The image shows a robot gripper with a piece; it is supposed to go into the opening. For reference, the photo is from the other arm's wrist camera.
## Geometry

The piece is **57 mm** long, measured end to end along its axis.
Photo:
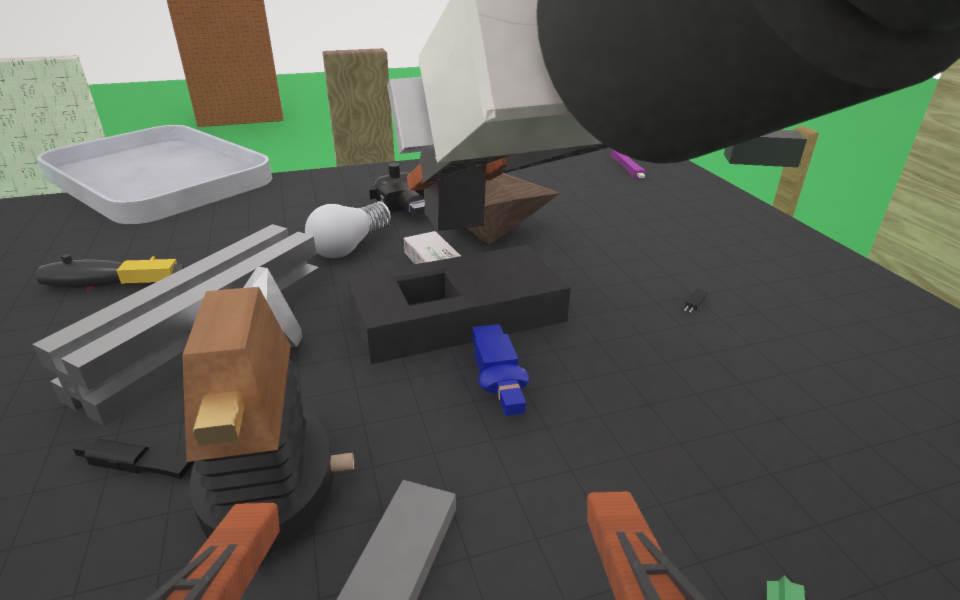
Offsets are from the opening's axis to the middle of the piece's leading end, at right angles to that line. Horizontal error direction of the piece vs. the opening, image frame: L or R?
R
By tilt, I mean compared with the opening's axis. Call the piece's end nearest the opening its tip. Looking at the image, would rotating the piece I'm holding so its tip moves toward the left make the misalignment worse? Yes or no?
Yes
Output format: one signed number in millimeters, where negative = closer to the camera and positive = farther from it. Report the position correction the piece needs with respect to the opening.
-31
